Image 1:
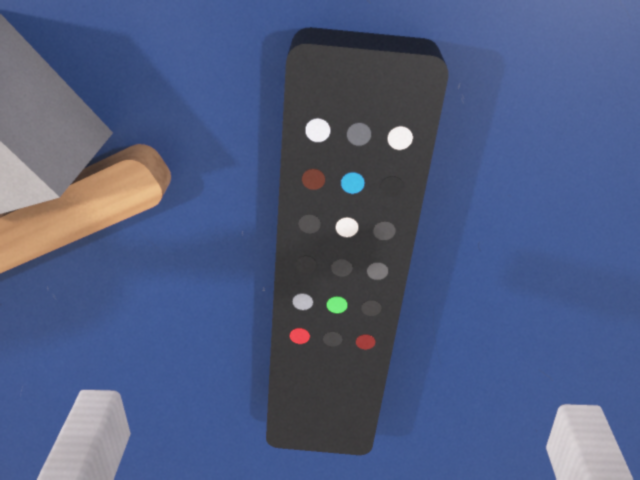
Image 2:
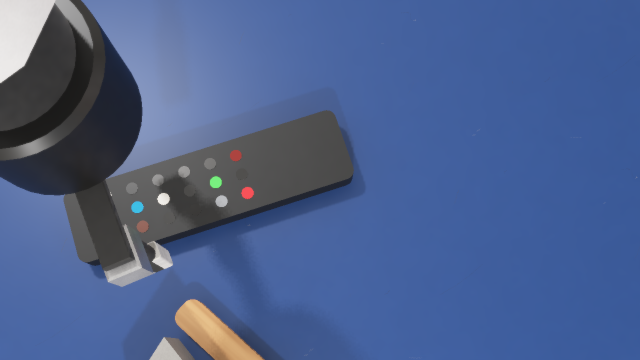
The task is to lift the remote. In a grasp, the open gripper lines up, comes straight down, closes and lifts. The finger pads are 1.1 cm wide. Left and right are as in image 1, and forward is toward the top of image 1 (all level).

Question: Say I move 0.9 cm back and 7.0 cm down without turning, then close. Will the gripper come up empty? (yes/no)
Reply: yes

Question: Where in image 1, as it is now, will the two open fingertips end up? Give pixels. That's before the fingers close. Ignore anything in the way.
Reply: (201, 254) and (481, 260)

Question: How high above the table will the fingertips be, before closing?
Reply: 2.9 cm
